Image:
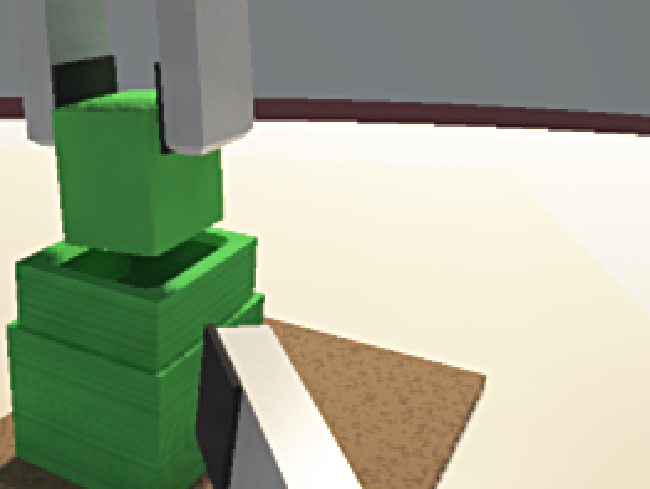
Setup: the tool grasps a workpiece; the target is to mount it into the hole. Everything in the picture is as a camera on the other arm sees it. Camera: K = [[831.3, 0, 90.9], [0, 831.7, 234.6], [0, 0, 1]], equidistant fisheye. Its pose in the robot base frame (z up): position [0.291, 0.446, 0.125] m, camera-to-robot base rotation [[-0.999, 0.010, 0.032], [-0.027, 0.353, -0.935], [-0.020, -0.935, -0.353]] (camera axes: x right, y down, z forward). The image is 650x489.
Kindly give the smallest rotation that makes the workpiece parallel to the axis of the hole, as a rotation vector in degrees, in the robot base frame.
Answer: [-4, -4, 0]
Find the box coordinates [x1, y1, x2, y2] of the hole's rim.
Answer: [51, 218, 224, 286]
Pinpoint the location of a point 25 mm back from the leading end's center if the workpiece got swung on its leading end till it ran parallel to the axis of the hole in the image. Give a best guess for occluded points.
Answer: x=146, y=120
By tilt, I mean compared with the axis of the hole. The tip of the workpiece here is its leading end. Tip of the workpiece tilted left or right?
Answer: Right
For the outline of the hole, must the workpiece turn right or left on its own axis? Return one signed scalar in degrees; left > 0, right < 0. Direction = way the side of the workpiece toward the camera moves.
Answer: 0.0
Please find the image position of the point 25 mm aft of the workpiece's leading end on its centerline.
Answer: x=138, y=119
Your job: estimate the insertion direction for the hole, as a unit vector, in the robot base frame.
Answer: [0.00, 0.00, -1.00]
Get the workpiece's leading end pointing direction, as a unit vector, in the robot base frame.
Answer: [-0.07, 0.08, -0.99]
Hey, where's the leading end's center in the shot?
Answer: x=146, y=230
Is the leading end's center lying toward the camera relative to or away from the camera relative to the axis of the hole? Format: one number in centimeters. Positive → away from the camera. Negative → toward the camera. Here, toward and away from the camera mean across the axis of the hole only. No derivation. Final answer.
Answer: -0.08
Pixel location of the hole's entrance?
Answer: x=140, y=249
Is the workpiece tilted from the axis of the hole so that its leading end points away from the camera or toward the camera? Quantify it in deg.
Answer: Toward, 4.3 deg
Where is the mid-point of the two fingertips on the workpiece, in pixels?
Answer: x=139, y=142
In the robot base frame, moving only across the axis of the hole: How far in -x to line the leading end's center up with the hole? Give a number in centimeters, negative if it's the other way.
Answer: -0.12
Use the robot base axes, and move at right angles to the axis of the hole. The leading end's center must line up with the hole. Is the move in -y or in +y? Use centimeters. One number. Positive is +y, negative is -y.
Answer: -0.08
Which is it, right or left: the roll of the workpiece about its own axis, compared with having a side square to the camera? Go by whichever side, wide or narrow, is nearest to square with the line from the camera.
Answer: Left
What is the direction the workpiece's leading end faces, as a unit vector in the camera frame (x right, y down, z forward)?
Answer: [0.08, 0.96, 0.28]
